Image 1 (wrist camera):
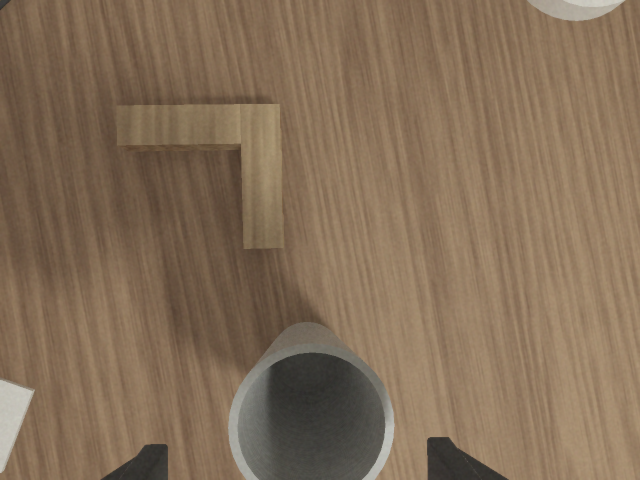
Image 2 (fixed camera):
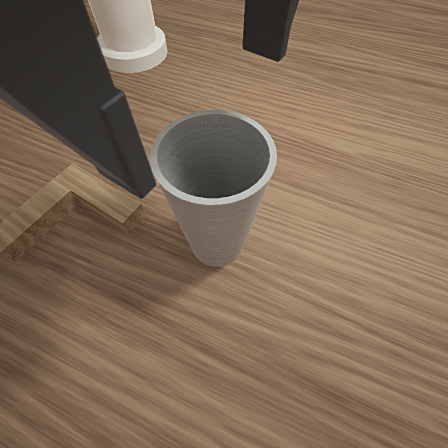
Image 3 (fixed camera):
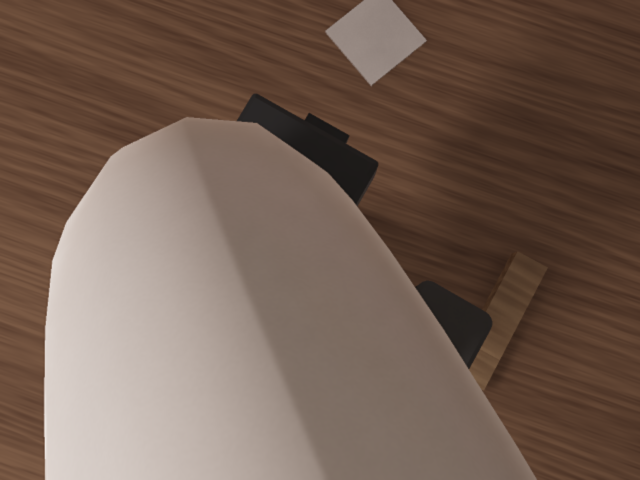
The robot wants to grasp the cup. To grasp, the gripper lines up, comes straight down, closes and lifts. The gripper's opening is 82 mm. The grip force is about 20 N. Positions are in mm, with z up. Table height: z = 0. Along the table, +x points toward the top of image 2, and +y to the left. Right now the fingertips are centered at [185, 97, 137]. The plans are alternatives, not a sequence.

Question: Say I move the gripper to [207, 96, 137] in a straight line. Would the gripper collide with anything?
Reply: No

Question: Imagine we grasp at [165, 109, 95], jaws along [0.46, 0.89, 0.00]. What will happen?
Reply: It slips out as the fingers close.

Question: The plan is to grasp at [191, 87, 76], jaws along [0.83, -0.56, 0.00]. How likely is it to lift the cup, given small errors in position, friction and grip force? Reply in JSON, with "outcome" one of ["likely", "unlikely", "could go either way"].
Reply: {"outcome": "likely"}

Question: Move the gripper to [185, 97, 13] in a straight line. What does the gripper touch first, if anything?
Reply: The cup

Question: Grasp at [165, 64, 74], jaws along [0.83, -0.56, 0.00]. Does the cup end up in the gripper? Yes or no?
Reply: No

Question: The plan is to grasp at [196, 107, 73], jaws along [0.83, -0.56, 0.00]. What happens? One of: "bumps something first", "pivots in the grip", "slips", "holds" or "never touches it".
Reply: holds

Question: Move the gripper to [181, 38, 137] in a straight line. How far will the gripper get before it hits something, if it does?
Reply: All the way

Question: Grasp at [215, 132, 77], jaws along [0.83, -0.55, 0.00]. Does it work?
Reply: No.

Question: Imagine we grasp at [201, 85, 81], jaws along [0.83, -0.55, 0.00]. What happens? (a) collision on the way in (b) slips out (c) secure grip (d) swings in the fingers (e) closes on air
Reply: a

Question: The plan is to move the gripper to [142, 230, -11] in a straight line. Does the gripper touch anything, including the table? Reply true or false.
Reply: true
